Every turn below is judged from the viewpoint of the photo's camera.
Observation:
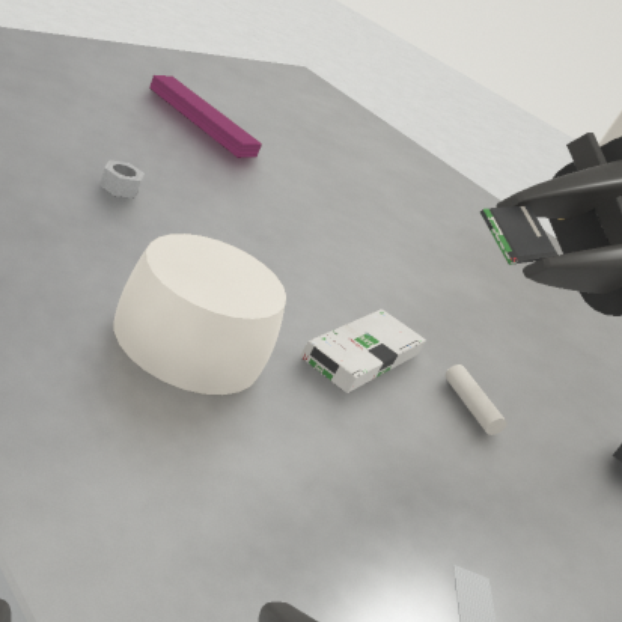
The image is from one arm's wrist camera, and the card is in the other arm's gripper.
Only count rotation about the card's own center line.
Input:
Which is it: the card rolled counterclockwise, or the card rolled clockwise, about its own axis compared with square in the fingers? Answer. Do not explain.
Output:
counterclockwise
